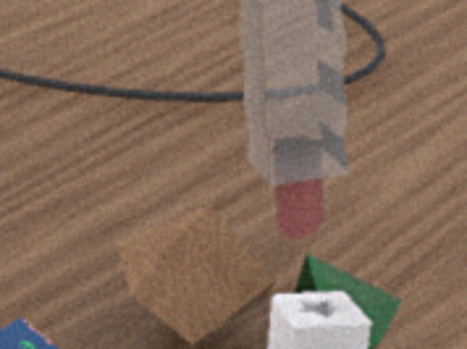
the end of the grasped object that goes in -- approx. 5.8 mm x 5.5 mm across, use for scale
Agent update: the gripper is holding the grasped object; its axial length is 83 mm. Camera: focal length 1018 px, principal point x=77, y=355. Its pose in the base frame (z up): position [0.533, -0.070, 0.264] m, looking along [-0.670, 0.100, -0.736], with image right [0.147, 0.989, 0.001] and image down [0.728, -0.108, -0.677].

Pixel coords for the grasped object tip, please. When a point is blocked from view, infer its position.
x=299, y=233
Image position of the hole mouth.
x=320, y=306
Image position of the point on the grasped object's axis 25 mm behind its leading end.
x=289, y=28
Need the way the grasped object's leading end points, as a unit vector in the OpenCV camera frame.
[0.14, 0.89, 0.43]
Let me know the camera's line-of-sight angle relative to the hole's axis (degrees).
68°
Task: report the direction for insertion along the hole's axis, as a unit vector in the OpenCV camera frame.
[0.01, 0.90, 0.43]
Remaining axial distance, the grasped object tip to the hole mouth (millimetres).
8.0 mm
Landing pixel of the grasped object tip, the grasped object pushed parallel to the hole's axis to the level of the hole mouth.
x=294, y=293
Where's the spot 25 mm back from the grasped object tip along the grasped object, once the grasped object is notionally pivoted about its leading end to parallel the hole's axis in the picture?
x=317, y=26
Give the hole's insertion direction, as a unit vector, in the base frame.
[0.37, -0.04, -0.93]
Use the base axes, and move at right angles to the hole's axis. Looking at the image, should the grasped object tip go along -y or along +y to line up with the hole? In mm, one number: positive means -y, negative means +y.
-1.7
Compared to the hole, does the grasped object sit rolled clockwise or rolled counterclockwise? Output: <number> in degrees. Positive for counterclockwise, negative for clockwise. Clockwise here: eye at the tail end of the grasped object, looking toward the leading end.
-2
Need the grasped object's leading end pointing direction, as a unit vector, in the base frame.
[0.39, 0.08, -0.92]
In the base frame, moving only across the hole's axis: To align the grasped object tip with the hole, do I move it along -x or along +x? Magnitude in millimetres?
+x, 4.6 mm
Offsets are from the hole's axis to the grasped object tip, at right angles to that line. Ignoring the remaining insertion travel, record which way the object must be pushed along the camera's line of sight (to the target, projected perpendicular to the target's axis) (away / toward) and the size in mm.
Toward, 3.9 mm
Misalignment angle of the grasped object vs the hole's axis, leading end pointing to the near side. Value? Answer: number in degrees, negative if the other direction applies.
-2
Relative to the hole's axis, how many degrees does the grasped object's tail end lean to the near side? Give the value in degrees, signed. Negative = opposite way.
2
